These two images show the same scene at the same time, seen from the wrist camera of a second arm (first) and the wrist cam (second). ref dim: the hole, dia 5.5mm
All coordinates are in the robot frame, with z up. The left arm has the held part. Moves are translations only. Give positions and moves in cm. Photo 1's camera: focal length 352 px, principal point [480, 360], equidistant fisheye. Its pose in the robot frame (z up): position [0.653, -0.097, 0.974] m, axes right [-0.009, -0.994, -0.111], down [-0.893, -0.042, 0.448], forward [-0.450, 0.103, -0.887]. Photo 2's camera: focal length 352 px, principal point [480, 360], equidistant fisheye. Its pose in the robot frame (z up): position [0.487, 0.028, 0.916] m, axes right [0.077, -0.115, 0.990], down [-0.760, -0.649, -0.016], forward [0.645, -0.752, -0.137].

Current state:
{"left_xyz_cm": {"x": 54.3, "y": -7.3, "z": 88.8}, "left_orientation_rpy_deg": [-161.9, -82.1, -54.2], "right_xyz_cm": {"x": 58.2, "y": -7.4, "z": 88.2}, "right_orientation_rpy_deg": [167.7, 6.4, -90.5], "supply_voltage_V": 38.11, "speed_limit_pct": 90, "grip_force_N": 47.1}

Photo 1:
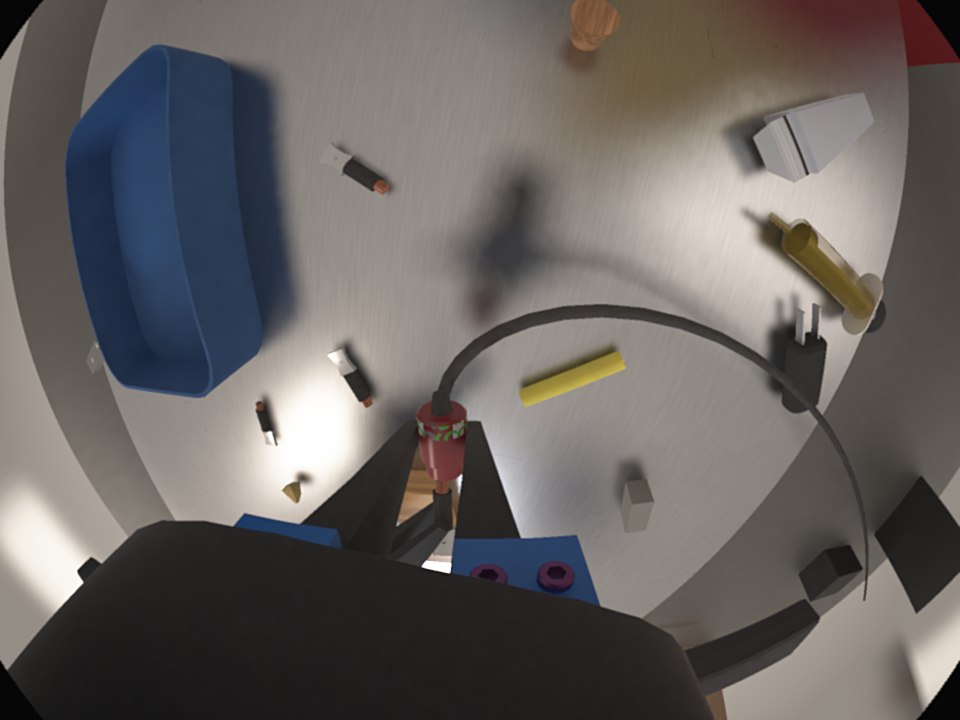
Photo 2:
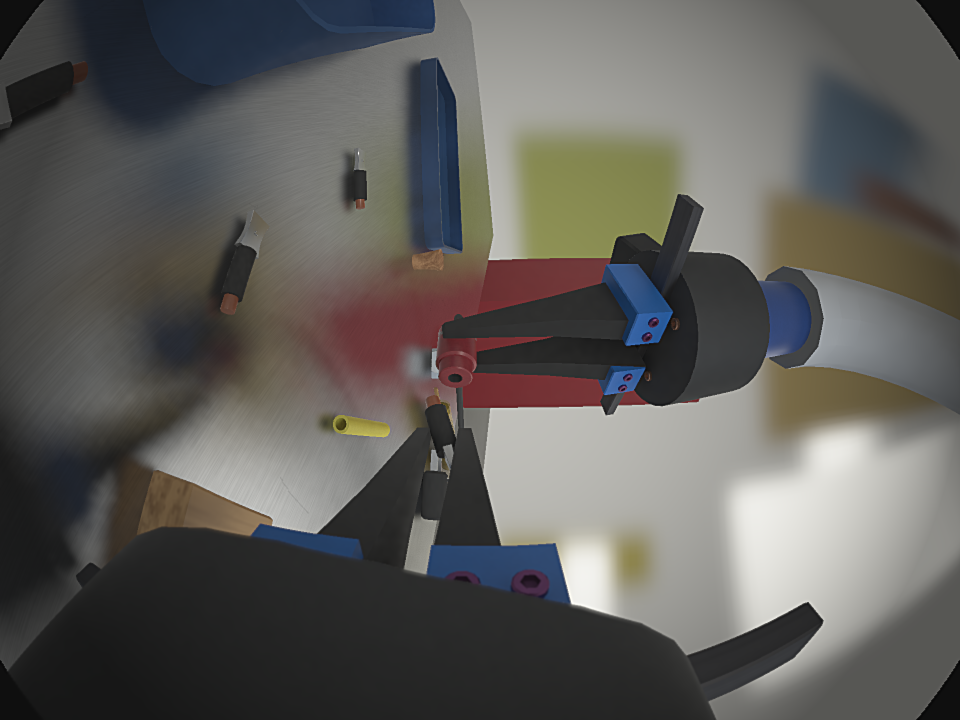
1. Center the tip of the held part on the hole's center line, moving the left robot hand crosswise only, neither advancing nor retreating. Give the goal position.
{"x": 54.4, "y": -7.7, "z": 89.5}
